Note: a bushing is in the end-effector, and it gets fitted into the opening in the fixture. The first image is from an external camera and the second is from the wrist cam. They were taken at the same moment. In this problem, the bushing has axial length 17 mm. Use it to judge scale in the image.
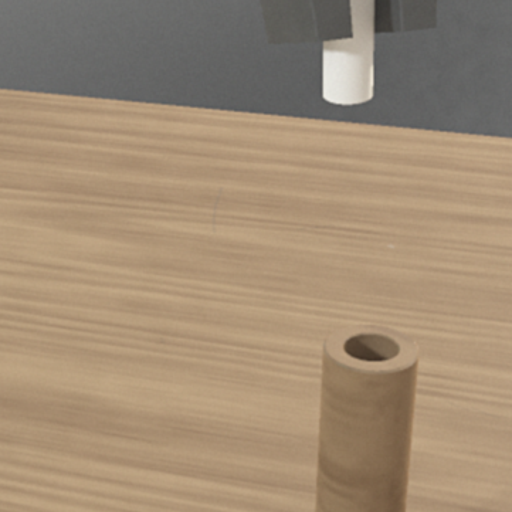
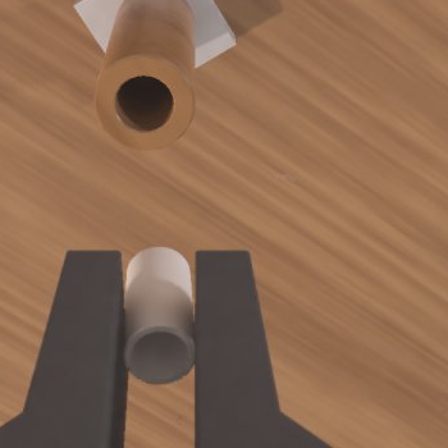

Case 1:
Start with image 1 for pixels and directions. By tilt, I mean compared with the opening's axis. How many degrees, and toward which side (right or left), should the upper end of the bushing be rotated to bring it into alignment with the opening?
2° to the right
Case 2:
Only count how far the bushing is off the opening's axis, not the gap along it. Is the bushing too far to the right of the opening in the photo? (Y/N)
N
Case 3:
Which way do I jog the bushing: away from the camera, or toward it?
toward
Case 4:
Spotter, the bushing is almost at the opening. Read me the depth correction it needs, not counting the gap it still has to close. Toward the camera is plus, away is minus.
+4.2 mm
